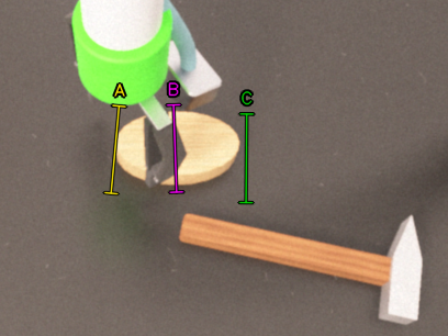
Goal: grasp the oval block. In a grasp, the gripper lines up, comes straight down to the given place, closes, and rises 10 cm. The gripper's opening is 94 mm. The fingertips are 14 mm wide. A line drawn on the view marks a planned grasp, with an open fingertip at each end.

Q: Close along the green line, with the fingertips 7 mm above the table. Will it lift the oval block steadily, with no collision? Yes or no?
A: No
